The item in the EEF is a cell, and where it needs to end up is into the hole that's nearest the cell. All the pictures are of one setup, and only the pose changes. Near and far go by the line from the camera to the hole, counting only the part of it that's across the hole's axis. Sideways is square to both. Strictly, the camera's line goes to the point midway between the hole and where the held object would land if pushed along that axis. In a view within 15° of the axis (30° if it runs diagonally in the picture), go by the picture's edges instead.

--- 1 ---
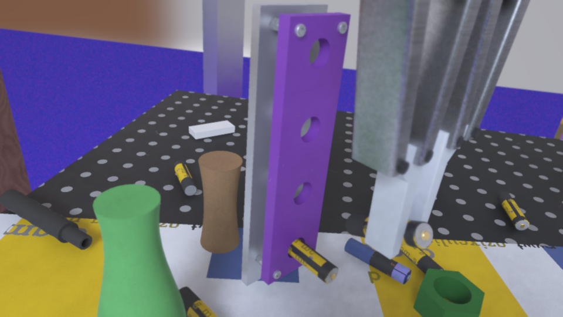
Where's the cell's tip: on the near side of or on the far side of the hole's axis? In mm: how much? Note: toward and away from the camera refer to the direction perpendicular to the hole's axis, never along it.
Far side, 4.8 mm
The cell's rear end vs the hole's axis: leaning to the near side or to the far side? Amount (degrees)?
Near side, 28.7 degrees
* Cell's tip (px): (353, 224)
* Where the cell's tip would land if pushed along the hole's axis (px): (307, 195)
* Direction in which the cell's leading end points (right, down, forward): [-0.45, 0.06, 0.89]

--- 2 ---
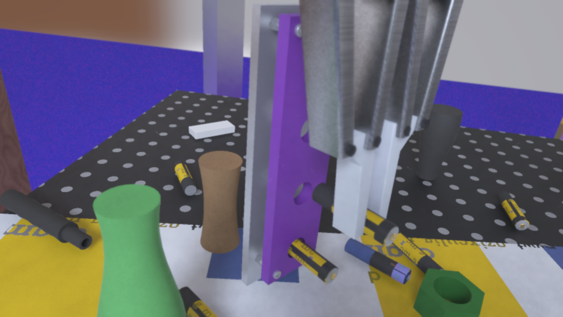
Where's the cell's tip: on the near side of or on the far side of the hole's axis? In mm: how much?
Near side, 4.4 mm
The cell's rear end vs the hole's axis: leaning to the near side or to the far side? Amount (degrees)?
0.0 degrees
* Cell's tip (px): (318, 191)
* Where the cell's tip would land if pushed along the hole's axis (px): (304, 182)
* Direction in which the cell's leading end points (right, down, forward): [-0.66, -0.39, 0.64]

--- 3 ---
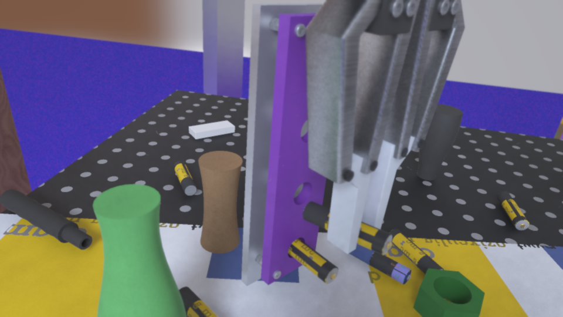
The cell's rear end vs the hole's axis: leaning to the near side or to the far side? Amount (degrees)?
Far side, 6.7 degrees
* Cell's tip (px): (307, 210)
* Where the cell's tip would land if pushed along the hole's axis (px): (297, 203)
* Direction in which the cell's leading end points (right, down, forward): [-0.80, -0.29, 0.53]

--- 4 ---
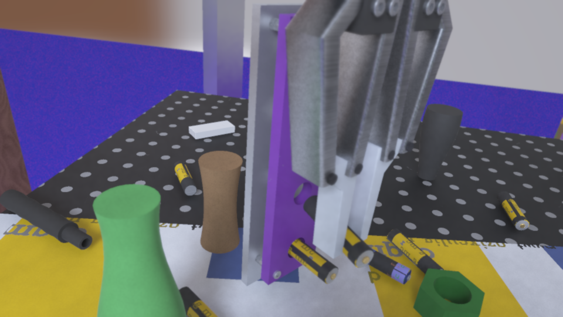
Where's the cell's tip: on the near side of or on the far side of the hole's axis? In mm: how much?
Far side, 1.6 mm
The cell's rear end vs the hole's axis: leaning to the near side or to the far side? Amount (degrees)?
Near side, 7.9 degrees
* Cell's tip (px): (311, 203)
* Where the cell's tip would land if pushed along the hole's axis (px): (302, 197)
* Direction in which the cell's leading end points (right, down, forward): [-0.48, -0.47, 0.74]

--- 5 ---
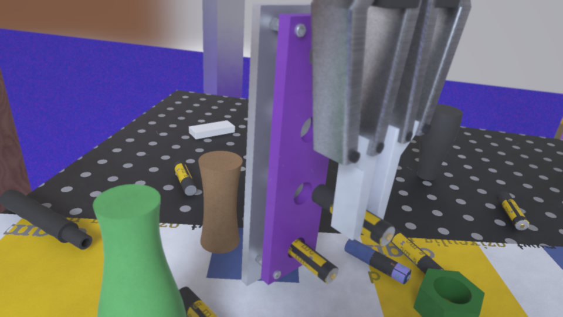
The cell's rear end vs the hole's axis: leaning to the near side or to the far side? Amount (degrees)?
Near side, 2.3 degrees
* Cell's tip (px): (318, 192)
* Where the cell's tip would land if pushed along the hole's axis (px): (307, 185)
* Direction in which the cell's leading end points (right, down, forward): [-0.63, -0.38, 0.67]

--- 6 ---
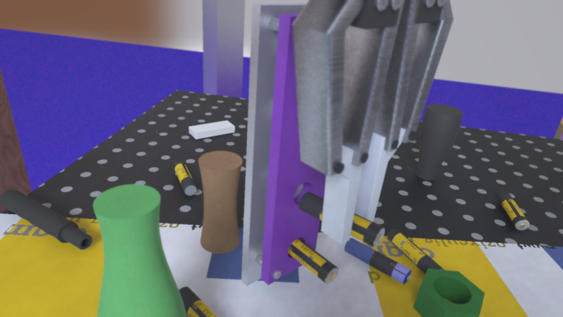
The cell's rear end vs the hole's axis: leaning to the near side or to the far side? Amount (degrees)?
Far side, 6.0 degrees
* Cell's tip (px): (304, 200)
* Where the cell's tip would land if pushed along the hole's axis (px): (300, 198)
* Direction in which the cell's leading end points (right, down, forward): [-0.76, -0.33, 0.55]

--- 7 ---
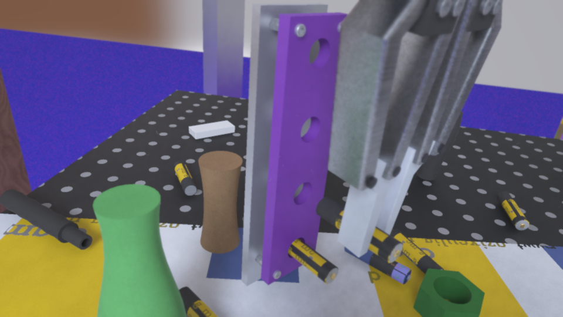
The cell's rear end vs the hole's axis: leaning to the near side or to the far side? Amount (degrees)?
Far side, 0.2 degrees
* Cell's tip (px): (322, 205)
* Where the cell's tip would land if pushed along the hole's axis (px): (303, 193)
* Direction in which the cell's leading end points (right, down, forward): [-0.66, -0.39, 0.64]

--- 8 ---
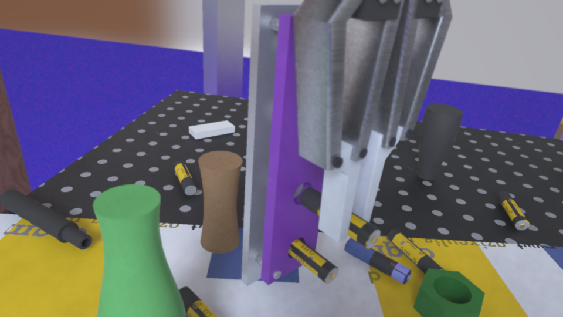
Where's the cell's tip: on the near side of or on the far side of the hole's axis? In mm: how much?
0.0 mm
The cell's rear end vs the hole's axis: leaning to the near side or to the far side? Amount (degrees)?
0.0 degrees
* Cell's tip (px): (306, 195)
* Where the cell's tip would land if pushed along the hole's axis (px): (303, 193)
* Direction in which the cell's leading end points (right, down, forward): [-0.66, -0.39, 0.64]
